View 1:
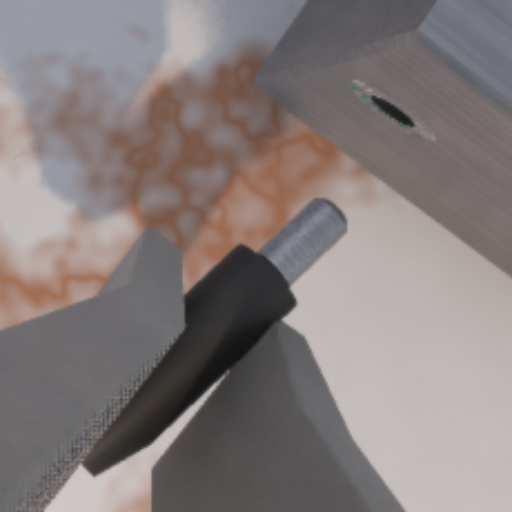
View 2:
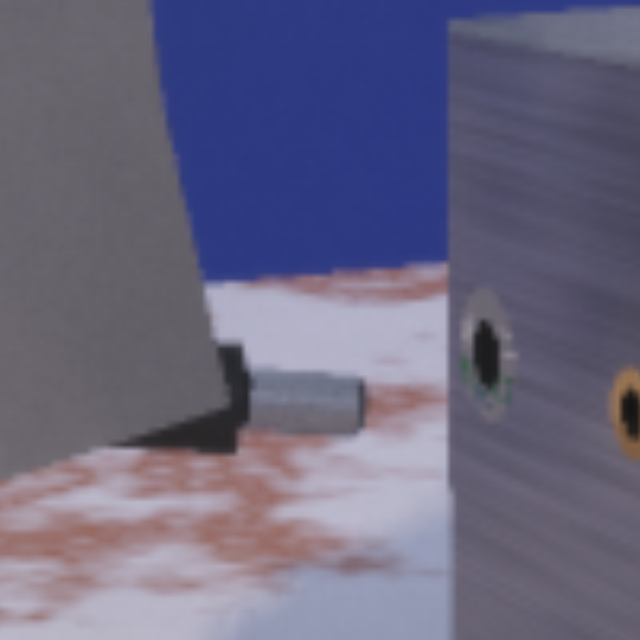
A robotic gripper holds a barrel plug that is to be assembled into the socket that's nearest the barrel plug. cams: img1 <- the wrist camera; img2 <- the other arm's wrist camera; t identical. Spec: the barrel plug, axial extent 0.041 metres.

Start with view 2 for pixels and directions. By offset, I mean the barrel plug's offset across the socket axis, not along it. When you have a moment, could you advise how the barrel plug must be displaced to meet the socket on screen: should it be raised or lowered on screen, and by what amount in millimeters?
Raised, 3.5 mm

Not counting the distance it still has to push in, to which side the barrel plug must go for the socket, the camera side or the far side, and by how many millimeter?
To the far side, 1.3 mm.

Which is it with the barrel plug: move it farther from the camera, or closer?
Move it farther from the camera, 1.3 mm.

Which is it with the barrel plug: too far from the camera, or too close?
Too close to the camera, 1.3 mm.

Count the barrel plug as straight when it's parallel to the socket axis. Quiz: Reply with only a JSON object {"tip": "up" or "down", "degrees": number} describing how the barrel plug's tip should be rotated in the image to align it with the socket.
{"tip": "up", "degrees": 9}

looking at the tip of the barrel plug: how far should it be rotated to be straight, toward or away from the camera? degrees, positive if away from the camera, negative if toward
+12°

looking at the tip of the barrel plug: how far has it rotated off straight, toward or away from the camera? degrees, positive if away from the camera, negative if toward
-12°

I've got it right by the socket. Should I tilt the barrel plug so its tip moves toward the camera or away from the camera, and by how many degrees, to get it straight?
Tip away from the camera, 12°
